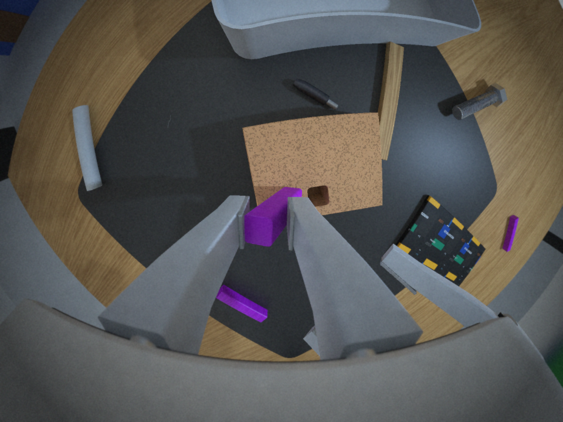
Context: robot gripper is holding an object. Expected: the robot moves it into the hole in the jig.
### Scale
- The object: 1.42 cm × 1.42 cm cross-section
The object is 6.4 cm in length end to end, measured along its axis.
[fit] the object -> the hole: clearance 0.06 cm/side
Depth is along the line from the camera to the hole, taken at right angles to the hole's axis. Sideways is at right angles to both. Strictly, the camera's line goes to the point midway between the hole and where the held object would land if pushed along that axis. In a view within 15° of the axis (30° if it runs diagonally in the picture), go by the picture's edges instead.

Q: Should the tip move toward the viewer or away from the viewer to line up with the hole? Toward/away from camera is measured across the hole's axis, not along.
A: Away
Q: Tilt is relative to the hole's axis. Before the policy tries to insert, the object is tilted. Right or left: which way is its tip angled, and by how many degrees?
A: Right, 15 degrees
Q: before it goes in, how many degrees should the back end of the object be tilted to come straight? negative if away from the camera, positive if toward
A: -11°
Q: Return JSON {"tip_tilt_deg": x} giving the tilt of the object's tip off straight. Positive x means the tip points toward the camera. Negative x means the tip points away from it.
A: {"tip_tilt_deg": -11}
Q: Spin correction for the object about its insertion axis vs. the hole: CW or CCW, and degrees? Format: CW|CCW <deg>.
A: CCW 11
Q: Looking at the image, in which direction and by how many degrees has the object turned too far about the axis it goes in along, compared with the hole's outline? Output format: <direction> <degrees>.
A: clockwise 11
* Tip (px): [291, 197]
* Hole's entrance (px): [318, 196]
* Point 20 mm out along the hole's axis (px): [324, 205]
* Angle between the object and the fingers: 18 deg
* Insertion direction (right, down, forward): [-0.04, -0.36, 0.93]
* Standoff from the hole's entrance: 3.5 mm
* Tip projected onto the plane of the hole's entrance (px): [291, 195]
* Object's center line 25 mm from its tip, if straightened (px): [295, 209]
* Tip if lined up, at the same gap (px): [319, 198]
